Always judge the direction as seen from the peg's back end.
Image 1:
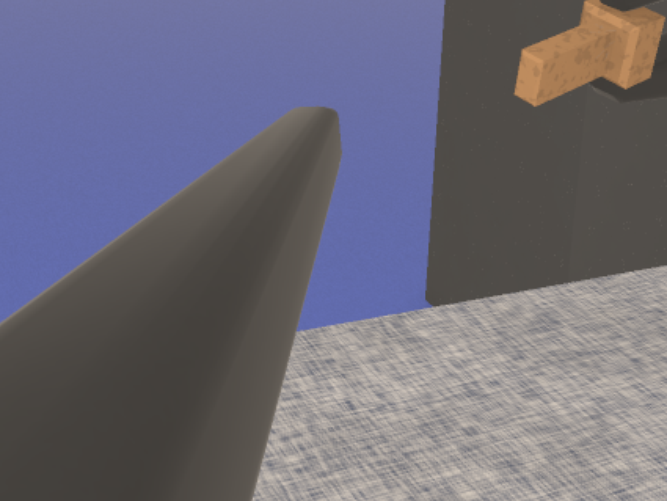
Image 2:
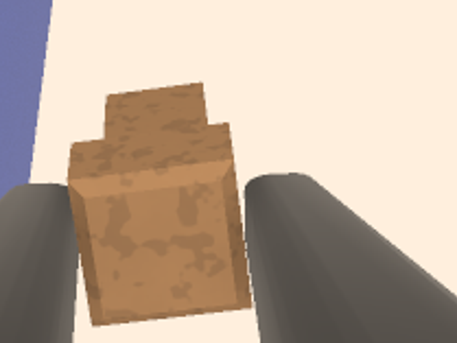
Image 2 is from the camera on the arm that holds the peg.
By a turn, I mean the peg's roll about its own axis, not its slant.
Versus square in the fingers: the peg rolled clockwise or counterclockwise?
counterclockwise
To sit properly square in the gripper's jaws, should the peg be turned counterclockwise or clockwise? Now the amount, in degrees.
6 degrees clockwise
